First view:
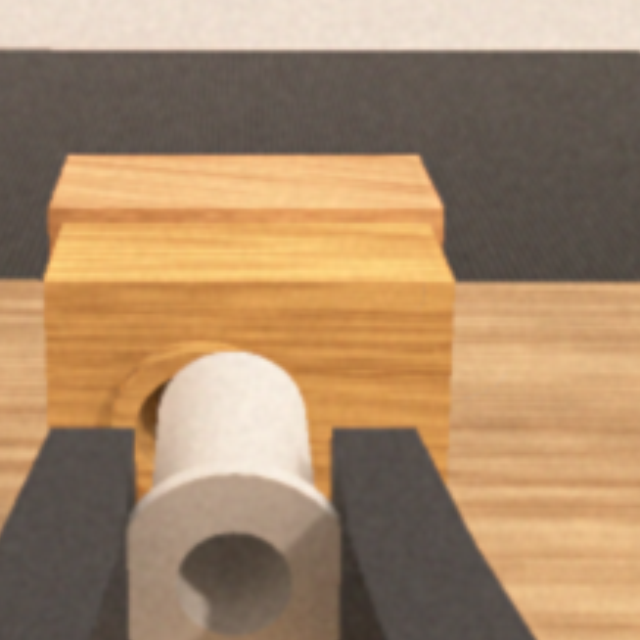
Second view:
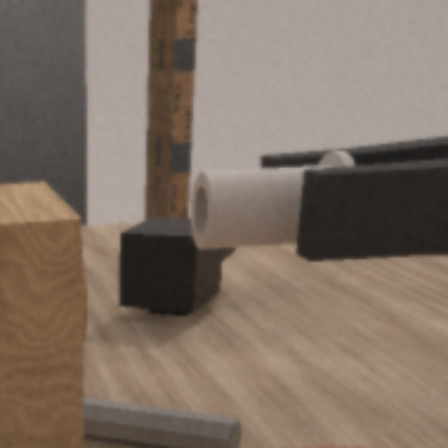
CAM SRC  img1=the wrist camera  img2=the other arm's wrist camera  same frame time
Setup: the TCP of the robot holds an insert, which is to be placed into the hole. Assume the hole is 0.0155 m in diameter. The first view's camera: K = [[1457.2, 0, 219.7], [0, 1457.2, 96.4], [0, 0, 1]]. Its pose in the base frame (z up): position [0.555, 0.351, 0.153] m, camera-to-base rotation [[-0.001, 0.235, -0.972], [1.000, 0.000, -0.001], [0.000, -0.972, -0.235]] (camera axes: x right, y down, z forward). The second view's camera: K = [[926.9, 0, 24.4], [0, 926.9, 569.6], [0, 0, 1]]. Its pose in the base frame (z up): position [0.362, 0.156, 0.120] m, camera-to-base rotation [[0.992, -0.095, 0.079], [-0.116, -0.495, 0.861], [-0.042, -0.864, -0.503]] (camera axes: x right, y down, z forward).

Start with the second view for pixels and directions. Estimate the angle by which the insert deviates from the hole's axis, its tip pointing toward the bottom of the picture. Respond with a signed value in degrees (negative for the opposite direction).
-1
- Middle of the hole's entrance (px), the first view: x=199, y=431
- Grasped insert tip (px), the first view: x=231, y=419
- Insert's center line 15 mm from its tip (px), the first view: x=233, y=496
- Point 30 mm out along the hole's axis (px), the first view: x=195, y=568
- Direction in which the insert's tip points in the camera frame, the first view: [0.00, -0.25, 0.97]
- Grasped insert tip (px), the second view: x=200, y=211
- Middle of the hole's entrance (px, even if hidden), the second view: x=78, y=295
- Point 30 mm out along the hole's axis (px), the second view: x=219, y=284
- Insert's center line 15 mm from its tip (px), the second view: x=271, y=207
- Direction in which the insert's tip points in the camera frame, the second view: [-0.99, 0.08, -0.08]
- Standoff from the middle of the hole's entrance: 26 mm
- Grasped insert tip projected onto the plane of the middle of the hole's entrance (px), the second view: x=74, y=219
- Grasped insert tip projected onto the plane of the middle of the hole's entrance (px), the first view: x=230, y=320
